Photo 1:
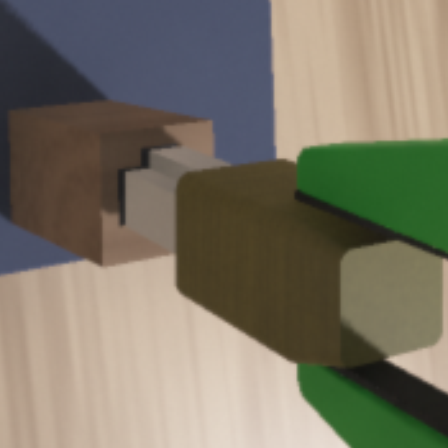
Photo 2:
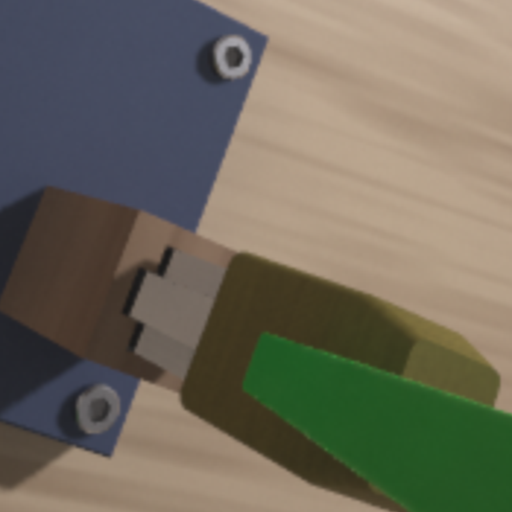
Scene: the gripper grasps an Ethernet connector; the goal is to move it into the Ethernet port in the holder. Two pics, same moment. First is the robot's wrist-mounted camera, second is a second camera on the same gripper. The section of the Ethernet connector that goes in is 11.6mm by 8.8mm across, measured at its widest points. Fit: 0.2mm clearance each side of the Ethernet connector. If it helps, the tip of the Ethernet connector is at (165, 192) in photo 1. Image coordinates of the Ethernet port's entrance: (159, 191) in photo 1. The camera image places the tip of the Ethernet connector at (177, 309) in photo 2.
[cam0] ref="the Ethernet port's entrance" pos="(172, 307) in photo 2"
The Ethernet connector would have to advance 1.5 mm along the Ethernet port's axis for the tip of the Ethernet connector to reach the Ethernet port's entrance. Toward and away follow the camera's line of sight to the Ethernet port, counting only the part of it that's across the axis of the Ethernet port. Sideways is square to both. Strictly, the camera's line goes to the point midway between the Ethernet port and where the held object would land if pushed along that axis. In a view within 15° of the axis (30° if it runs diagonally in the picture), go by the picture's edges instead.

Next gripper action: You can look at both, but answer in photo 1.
Swing the Ethernet connector's tail end 3.9 degrees toward the top of the picture, pivoting on its tip. Then guide it straight in.
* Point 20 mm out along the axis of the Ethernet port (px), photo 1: (255, 222)
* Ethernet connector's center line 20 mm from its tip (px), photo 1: (259, 236)
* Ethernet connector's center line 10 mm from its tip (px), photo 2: (227, 332)
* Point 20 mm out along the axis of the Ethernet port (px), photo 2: (269, 346)
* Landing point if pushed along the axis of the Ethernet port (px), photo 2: (171, 306)
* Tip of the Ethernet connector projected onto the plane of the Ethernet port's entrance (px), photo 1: (159, 190)
